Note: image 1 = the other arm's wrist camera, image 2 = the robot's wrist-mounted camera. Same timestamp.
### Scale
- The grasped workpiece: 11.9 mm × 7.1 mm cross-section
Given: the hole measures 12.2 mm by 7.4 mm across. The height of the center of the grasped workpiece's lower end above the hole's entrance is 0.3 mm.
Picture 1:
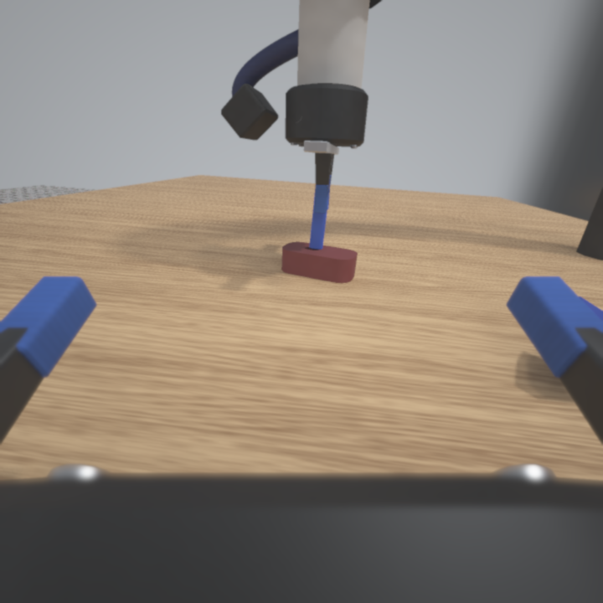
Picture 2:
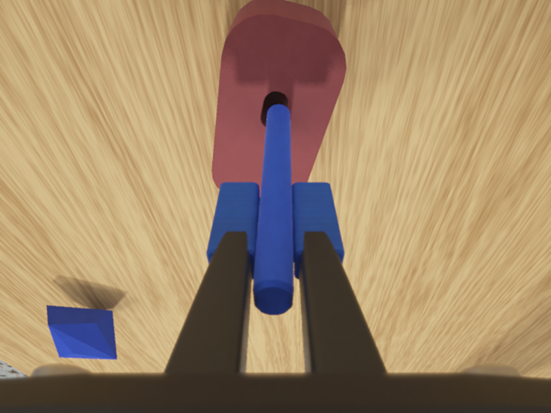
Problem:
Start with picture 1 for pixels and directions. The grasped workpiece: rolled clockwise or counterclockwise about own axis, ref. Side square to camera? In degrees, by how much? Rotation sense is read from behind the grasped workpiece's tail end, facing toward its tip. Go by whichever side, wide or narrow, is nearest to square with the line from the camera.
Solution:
Hard to tell from this view: probably between 26° clockwise and 8° counterclockwise. A closer look or another angle would help.
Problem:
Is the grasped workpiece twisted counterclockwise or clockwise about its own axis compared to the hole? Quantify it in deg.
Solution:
Counterclockwise, 12°
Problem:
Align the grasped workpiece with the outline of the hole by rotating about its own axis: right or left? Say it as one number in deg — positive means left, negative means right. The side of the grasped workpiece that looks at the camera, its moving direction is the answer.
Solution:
12
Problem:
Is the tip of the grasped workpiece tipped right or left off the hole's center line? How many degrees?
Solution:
Left, 2°
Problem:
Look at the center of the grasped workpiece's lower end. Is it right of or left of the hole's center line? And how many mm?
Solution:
Right, 3 mm
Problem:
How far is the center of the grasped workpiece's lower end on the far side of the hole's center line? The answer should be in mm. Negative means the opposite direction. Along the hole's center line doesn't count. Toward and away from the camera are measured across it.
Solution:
1
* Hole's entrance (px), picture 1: [312, 248]
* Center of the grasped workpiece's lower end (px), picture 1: [315, 248]
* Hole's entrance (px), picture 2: [274, 111]
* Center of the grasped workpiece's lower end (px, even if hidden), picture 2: [278, 120]
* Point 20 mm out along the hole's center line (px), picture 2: [273, 147]
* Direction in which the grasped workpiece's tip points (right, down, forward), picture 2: [0.02, -0.71, 0.70]
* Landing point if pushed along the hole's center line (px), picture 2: [278, 120]
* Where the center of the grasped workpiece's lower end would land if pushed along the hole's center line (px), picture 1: [315, 248]
